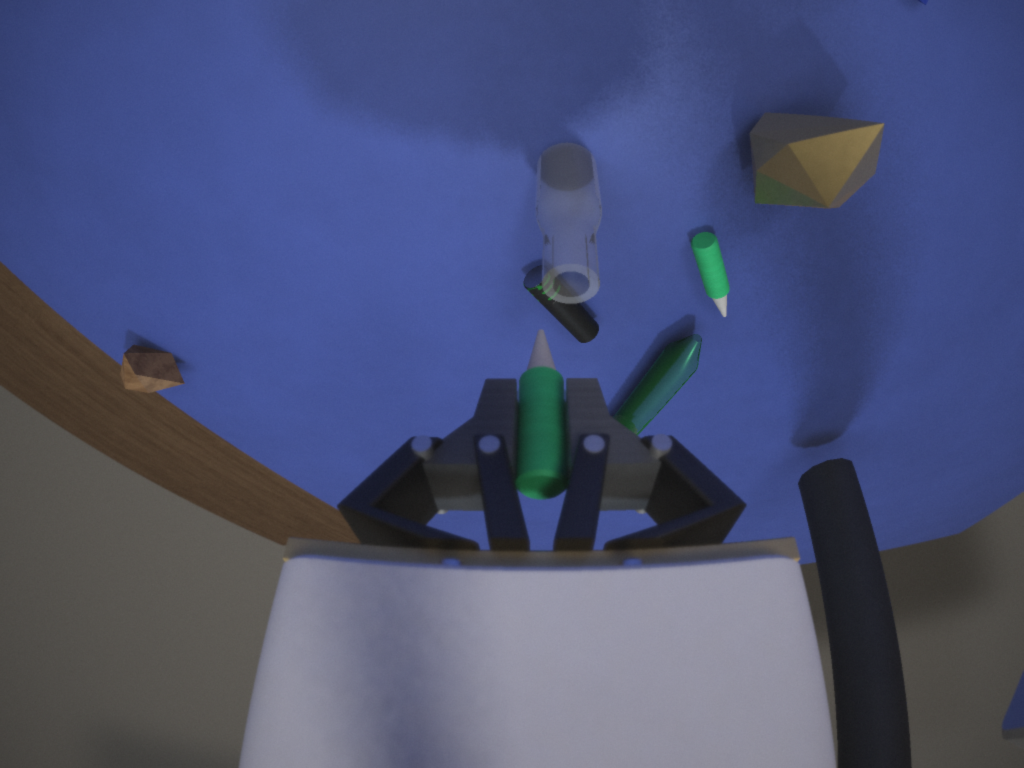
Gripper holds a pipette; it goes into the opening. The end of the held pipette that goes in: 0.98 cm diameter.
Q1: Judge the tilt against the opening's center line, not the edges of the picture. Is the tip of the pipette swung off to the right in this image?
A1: No.
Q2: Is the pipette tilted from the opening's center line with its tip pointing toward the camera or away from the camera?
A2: Away
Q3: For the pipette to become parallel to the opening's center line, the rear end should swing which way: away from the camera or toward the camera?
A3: Away
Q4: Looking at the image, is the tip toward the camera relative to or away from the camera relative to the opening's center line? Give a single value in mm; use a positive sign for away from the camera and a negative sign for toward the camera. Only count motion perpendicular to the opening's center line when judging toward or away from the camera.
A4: 10.5
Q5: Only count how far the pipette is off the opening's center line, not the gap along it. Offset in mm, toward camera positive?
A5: -10.5 mm
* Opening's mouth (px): [570, 284]
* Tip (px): [540, 331]
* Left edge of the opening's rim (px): [552, 284]
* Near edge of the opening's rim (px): [571, 271]
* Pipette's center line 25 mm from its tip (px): [541, 390]
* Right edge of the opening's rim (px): [589, 284]
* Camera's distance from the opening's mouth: 15.3 cm
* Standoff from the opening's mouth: 10.4 mm
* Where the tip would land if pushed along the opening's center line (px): [541, 306]
